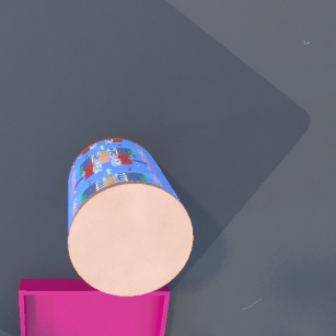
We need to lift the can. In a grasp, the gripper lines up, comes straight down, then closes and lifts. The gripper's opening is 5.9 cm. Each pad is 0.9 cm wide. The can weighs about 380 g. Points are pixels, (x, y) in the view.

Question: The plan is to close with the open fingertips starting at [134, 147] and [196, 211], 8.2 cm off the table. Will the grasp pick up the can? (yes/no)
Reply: no
